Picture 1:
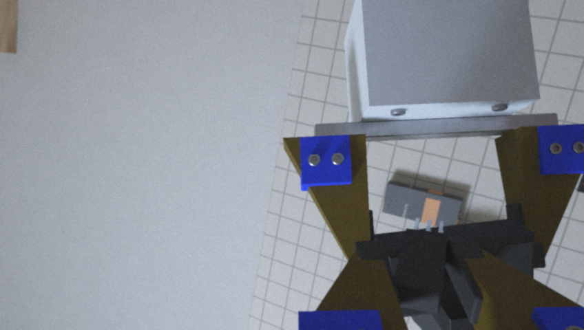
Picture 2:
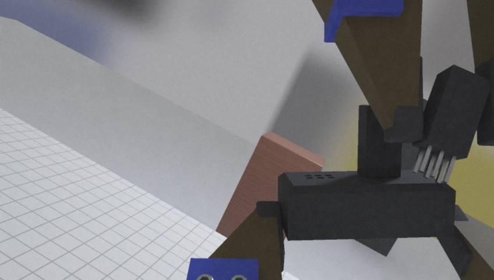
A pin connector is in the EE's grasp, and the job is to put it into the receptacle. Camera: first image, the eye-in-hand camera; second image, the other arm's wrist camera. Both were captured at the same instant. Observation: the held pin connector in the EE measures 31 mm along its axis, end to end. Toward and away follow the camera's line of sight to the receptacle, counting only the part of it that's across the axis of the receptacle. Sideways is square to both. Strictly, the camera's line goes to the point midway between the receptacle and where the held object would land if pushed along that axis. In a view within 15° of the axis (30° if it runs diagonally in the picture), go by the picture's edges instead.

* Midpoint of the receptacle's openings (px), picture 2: (319, 176)
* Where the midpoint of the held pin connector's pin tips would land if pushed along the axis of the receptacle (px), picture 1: (424, 220)
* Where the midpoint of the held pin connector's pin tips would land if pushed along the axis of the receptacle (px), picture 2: (428, 193)
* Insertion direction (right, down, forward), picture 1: [-0.05, -0.25, 0.97]

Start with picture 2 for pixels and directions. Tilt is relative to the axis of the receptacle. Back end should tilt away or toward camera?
toward

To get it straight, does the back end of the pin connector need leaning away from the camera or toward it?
Toward the camera

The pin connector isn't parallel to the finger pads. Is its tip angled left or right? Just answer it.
Left
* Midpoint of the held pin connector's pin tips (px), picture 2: (429, 177)
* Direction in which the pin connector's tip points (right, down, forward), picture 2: [-0.40, 0.90, -0.17]
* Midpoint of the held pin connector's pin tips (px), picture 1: (429, 225)
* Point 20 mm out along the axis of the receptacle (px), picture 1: (533, 314)
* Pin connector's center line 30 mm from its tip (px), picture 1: (415, 297)
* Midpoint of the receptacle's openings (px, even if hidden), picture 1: (499, 280)
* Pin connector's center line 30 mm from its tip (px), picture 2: (463, 78)

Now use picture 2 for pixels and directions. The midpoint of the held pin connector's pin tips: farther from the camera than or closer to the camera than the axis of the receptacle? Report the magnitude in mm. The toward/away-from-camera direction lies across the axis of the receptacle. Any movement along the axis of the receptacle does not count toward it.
Closer, 14.5 mm

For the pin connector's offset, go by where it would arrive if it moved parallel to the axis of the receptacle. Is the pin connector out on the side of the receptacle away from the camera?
No

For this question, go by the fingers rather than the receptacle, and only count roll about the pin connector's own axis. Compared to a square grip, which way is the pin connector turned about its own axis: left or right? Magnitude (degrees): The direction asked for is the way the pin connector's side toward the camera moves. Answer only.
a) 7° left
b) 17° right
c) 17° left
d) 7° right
d

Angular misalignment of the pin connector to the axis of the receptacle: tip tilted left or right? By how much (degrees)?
Left, 18°

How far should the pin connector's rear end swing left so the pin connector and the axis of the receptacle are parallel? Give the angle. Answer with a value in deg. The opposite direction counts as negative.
18

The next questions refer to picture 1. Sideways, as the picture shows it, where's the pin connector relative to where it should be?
Too far left

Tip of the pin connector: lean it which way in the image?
Left

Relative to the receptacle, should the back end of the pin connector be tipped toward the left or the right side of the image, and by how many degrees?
Toward the right side, 29 degrees
